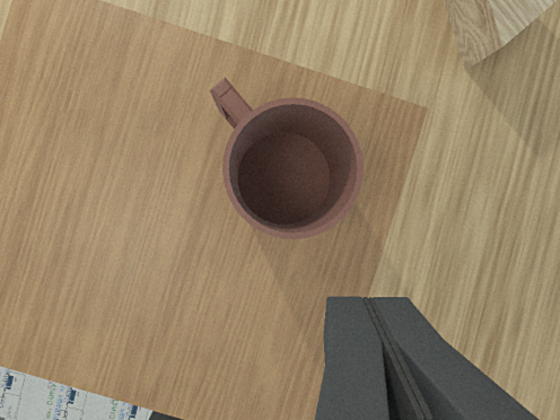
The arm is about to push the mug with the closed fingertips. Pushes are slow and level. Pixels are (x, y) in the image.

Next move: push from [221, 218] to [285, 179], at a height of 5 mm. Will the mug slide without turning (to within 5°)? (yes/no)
no
